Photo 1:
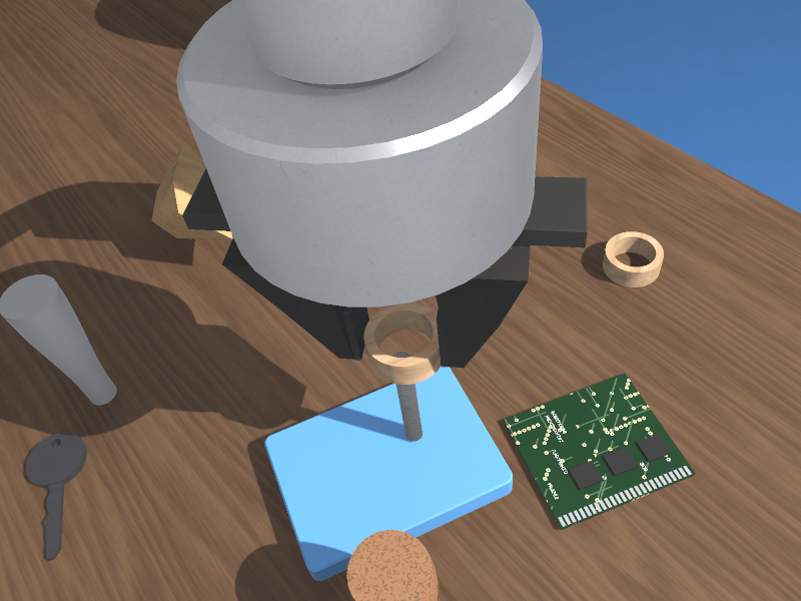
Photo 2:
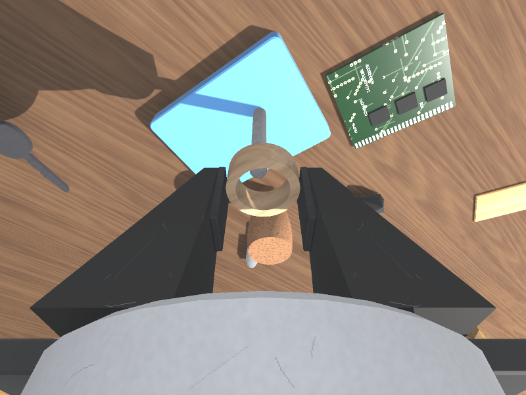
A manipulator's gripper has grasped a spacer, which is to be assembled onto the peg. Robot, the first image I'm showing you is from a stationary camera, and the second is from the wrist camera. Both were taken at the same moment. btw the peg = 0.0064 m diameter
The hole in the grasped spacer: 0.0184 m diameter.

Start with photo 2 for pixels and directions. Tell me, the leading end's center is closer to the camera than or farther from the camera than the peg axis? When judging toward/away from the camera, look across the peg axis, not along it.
Closer
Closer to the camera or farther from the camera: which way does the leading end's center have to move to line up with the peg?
Farther
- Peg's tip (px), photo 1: (401, 357)
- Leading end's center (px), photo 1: (406, 352)
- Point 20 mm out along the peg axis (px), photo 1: (394, 319)
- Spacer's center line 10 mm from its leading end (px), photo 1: (403, 333)
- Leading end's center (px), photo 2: (263, 172)
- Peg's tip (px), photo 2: (258, 173)
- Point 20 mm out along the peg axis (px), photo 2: (257, 211)
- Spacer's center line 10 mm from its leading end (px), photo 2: (263, 190)
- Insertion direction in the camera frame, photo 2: [0.00, -0.66, 0.75]
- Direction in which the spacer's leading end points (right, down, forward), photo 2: [0.00, -0.66, 0.75]
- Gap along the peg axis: 1 mm
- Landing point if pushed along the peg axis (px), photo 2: (263, 170)
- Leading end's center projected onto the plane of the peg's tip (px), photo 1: (407, 354)
